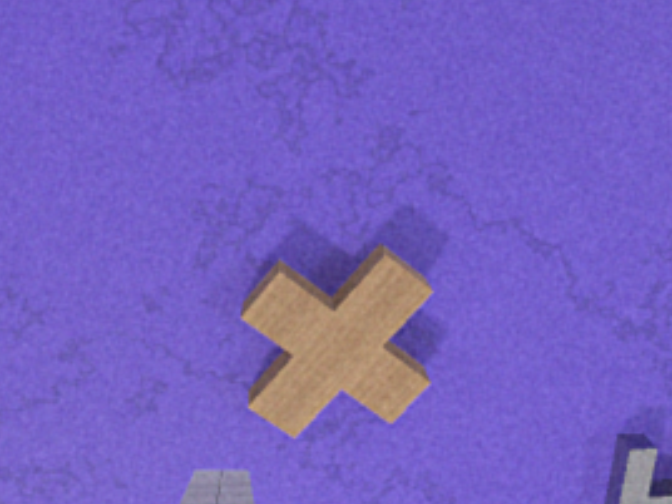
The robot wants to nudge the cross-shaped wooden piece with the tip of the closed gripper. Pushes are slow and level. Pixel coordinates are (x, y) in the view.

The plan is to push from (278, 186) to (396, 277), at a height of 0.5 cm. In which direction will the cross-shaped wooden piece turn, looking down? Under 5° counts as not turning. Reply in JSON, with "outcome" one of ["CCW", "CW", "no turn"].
{"outcome": "CW"}
